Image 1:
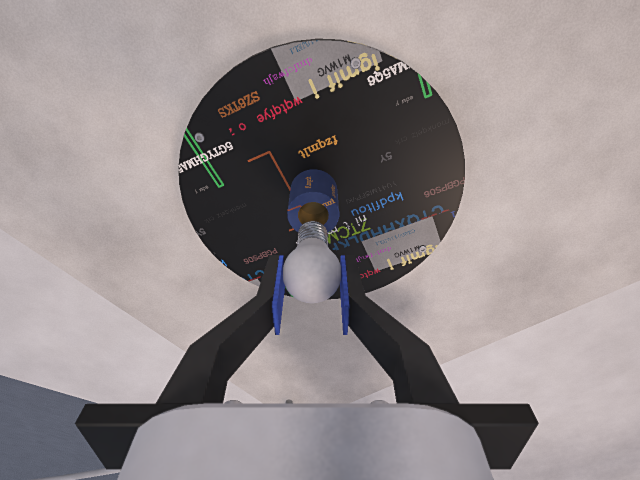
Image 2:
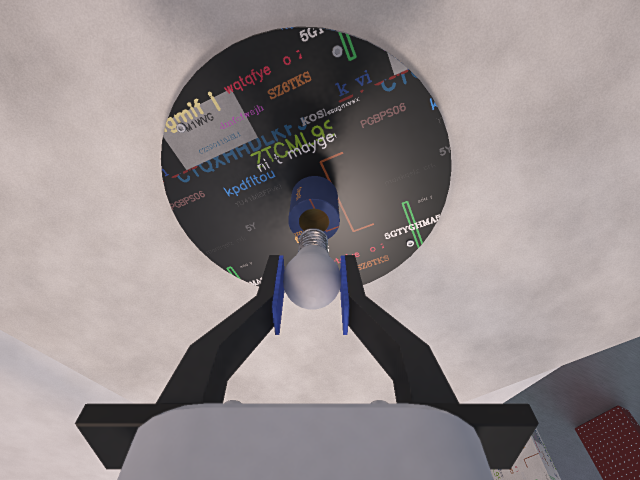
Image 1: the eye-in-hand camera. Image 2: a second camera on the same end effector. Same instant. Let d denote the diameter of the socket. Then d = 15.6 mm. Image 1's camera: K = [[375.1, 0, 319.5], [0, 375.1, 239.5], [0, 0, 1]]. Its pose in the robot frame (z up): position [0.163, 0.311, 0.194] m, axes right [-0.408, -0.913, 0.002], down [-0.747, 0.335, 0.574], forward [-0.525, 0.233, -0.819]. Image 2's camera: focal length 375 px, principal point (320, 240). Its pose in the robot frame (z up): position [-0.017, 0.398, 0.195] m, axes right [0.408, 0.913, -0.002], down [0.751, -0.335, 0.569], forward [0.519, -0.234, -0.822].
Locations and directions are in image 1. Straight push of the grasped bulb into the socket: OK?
Yes. It's lined up and straight, so guide it straight in.
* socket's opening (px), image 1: (313, 215)
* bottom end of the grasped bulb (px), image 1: (312, 232)
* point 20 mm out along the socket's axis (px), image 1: (312, 238)
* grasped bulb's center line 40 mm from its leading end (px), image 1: (311, 291)
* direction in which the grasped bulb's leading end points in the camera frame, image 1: [-0.01, -0.58, 0.82]
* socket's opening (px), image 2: (314, 221)
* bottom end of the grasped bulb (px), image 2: (313, 239)
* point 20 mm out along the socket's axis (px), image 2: (313, 244)
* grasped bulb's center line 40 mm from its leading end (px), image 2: (311, 298)
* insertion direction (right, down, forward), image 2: [0.00, -0.57, 0.82]
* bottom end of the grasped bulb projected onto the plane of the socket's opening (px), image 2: (314, 222)
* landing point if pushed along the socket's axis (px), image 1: (313, 215)
